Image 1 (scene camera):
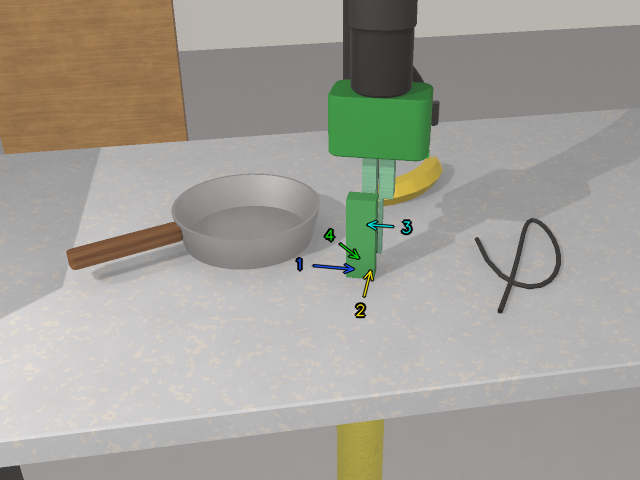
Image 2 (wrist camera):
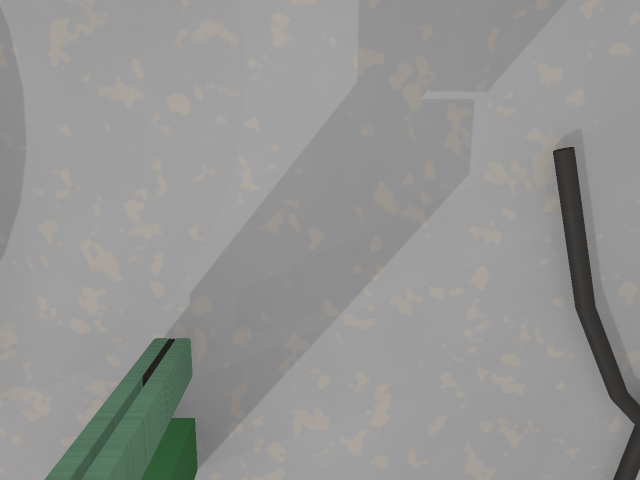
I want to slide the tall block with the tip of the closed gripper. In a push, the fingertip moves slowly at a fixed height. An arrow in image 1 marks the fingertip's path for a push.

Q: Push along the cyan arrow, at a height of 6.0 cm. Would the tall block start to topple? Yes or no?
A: Yes
